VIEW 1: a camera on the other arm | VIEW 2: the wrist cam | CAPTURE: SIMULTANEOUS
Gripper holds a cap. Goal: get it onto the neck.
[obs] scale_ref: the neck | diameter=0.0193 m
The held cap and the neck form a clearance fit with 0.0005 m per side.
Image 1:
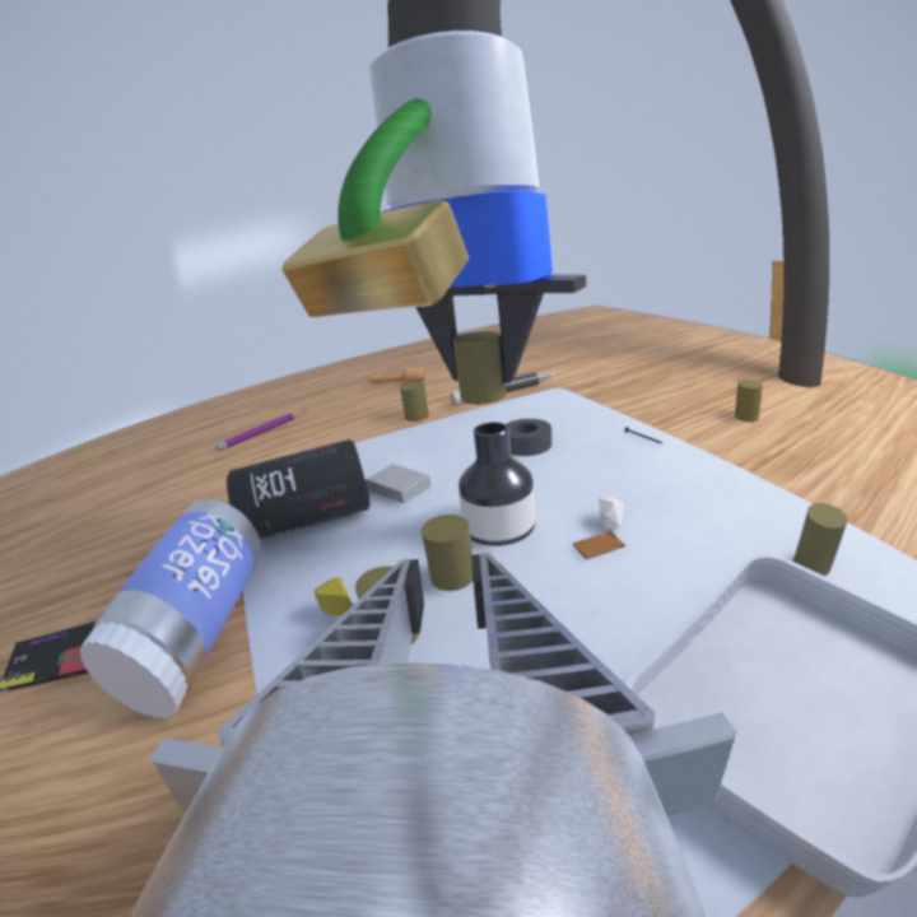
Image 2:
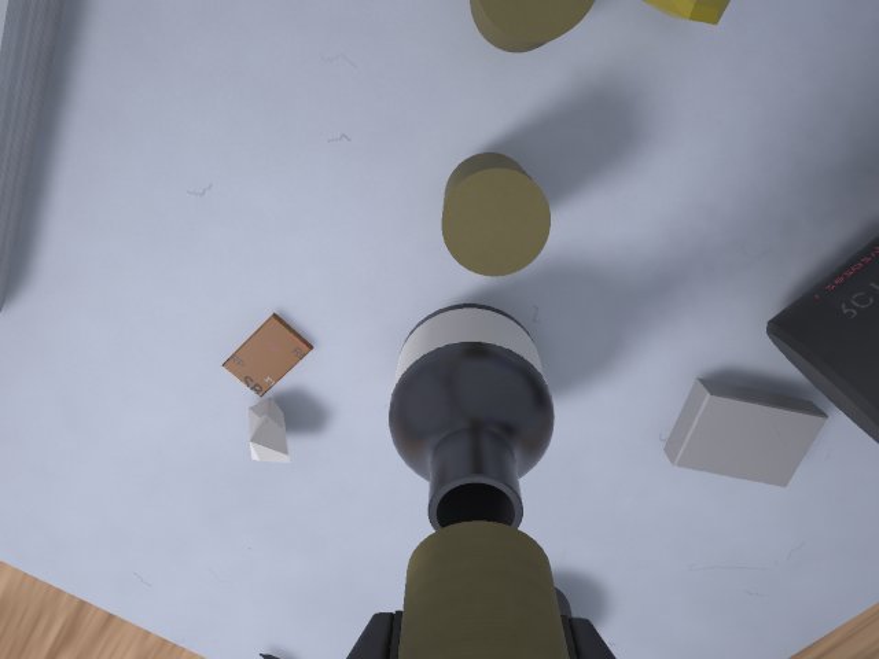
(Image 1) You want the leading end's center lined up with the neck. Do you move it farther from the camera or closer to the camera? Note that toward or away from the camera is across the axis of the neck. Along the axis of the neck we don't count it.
Farther
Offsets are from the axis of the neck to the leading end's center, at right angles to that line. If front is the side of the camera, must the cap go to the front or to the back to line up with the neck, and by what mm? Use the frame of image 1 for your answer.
To the back, 5.4 mm.
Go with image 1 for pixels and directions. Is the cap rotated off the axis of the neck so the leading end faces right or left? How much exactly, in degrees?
0°
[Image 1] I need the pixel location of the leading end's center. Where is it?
[483, 396]
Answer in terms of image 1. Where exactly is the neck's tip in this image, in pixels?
[490, 428]
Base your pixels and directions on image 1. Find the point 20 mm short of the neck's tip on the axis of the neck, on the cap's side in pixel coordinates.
[487, 393]
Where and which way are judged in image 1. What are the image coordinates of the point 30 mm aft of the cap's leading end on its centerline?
[477, 339]
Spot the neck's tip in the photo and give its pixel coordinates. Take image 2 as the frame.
[475, 513]
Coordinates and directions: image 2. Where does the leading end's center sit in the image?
[478, 574]
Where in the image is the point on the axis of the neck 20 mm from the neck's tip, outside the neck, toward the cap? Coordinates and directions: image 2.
[479, 600]
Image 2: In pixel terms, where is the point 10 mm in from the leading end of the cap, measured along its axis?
[481, 631]
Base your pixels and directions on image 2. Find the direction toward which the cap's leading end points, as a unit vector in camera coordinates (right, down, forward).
[0.03, -0.41, 0.91]
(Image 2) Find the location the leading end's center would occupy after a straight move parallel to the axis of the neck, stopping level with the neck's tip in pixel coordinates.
[474, 490]
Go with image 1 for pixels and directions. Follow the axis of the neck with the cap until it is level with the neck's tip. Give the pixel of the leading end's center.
[486, 432]
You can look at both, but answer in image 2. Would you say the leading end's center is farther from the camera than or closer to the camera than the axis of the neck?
Closer
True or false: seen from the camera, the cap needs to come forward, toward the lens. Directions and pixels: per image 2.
False
